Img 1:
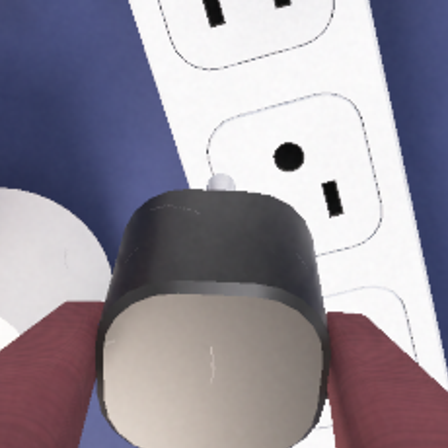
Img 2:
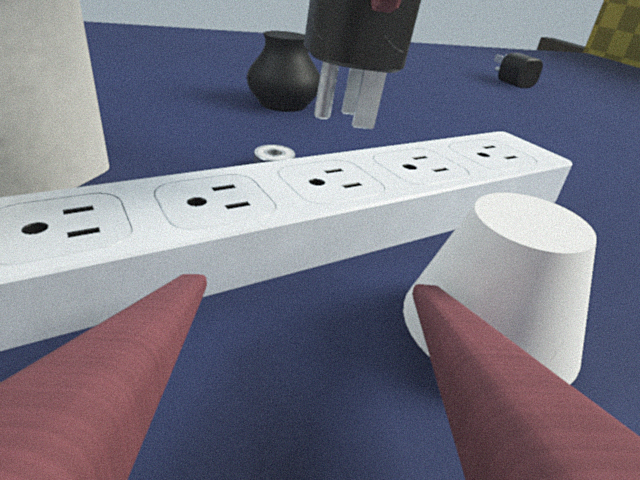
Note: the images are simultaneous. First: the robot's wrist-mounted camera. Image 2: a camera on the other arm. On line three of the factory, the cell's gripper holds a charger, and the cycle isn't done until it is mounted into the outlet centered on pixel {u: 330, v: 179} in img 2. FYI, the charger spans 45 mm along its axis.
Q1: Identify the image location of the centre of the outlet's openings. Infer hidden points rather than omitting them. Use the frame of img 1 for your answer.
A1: (296, 184)
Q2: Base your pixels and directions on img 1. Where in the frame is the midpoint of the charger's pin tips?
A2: (219, 216)
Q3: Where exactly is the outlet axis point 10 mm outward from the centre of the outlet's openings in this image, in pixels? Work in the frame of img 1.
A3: (299, 202)
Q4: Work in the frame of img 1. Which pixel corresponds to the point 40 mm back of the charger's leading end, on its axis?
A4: (213, 358)
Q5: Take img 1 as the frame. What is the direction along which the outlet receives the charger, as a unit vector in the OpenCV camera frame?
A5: [0.01, -0.40, 0.91]
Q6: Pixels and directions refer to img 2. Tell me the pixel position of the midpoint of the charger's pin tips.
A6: (340, 118)
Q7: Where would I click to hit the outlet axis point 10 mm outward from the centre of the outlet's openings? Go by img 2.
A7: (334, 154)
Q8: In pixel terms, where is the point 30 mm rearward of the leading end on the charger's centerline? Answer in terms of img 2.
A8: (361, 8)
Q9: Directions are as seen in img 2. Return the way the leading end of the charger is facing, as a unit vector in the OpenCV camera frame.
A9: [-0.16, 0.83, 0.53]
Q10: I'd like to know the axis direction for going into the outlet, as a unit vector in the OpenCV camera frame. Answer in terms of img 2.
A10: [-0.10, 0.83, 0.55]
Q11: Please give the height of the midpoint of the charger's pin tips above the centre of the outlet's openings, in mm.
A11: 27.6 mm
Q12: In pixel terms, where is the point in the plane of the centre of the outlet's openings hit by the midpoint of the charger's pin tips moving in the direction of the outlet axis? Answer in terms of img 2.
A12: (330, 199)
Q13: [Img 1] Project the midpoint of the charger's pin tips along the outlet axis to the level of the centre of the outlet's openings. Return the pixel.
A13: (223, 163)
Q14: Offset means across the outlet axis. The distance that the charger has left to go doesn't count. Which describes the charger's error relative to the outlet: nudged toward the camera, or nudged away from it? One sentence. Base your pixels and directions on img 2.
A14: It's nudged toward the camera.
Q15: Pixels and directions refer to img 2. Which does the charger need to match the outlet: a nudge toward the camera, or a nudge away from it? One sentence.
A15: It needs a nudge away from the camera.
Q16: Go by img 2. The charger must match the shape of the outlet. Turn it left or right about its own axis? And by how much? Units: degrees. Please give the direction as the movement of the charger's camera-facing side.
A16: right, 18.6 deg
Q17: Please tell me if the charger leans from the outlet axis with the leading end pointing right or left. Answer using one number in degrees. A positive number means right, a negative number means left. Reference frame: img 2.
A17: -3.6
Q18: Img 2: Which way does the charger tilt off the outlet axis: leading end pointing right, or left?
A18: left
